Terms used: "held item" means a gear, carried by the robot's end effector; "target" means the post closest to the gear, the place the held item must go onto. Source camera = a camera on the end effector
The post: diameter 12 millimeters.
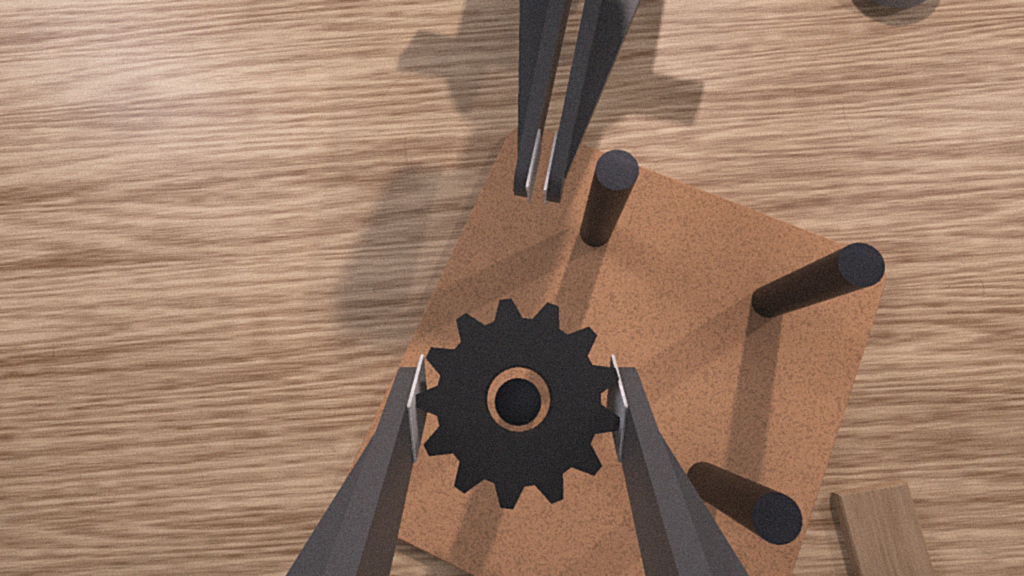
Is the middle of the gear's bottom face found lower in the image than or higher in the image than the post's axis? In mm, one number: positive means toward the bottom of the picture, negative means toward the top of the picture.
-0.8
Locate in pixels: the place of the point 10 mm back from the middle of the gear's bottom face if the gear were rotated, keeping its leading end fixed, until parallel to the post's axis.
(516, 399)
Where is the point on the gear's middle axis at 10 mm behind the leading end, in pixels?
(518, 399)
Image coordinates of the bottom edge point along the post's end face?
(517, 425)
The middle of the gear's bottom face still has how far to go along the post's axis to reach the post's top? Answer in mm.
Can't tell exactly when looking along the axis: probably 0 to 16 mm. A side view would settle it.
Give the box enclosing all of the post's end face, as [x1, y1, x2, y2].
[494, 378, 541, 425]
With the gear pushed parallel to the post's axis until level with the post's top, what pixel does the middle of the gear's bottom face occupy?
(520, 398)
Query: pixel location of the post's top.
(517, 401)
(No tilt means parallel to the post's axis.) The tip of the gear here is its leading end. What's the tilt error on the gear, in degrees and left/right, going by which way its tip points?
2° left
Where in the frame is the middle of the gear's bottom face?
(518, 399)
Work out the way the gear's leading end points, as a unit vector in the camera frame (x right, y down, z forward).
[0.00, 0.20, 0.98]
